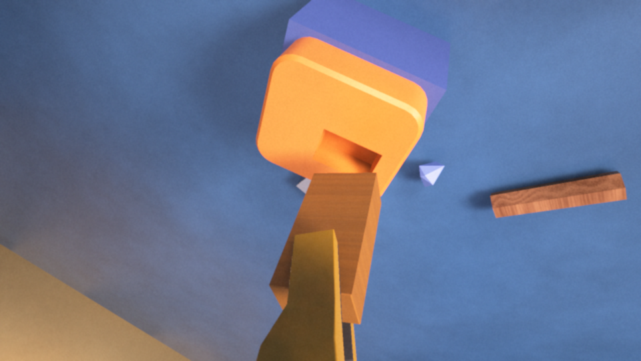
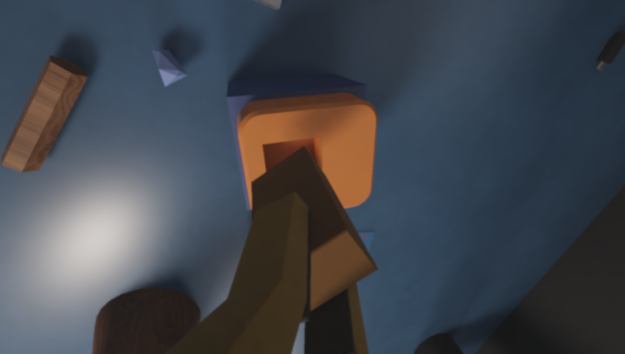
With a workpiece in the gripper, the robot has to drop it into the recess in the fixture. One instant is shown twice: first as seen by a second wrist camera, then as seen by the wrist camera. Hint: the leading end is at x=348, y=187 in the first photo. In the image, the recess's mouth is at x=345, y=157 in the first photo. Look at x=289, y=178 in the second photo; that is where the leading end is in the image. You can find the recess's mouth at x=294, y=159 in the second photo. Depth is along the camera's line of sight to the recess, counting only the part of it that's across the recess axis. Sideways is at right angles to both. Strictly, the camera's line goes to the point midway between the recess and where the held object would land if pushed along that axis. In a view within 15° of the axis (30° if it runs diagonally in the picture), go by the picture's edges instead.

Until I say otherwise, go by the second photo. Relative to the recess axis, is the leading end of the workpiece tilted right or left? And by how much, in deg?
right, 3°

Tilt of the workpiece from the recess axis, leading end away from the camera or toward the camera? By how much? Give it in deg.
away, 1°

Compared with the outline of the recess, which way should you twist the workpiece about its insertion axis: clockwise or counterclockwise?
Twist it clockwise.

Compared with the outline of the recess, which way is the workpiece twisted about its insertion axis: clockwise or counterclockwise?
It's twisted counterclockwise.
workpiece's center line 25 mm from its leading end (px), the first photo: x=336, y=230
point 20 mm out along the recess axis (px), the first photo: x=334, y=183
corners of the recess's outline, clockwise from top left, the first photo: x=323, y=128, x=382, y=155, x=366, y=183, x=312, y=158
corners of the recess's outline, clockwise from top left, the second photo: x=262, y=144, x=321, y=136, x=322, y=172, x=267, y=181
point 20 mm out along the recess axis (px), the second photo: x=303, y=176
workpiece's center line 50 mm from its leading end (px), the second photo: x=312, y=258
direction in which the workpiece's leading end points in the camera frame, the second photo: [-0.21, -0.45, 0.87]
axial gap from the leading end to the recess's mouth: 19.1 mm
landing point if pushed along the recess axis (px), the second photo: x=282, y=161
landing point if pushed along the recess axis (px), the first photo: x=357, y=162

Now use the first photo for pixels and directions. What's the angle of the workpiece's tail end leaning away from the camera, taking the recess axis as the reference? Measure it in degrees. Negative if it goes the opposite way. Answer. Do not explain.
0
